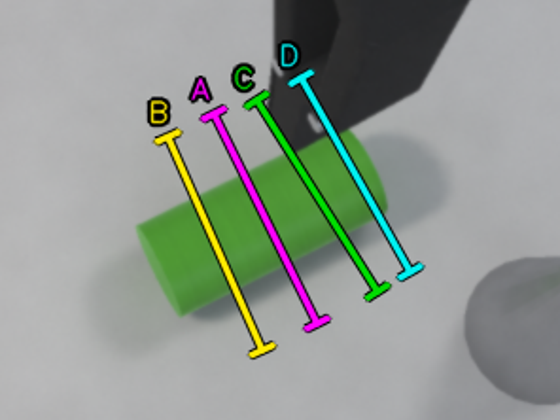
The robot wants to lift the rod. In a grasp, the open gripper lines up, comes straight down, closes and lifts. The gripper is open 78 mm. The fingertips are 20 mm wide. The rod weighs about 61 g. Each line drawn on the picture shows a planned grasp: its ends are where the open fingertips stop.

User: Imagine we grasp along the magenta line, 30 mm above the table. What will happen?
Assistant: It slips out of the fingers as they lift.
